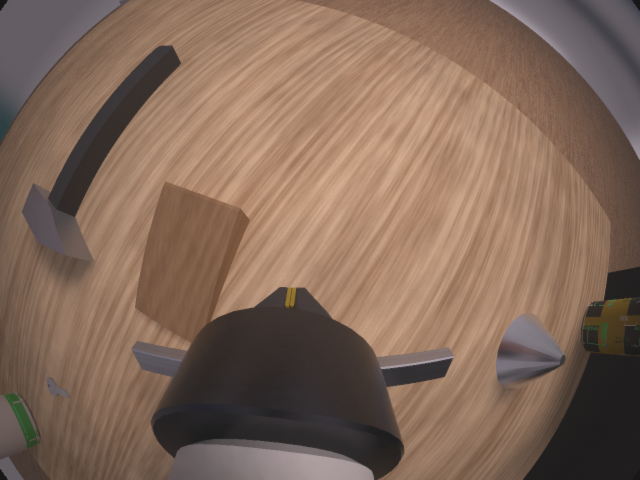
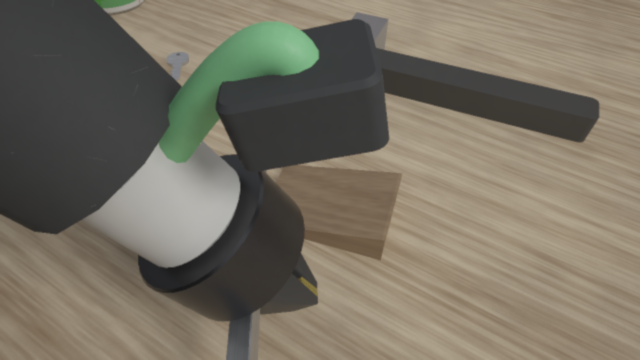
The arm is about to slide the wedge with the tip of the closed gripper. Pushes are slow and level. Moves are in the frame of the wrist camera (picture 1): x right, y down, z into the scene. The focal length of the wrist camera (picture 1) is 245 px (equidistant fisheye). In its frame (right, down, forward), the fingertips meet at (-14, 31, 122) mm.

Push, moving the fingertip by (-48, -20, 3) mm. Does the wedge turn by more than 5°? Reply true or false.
false
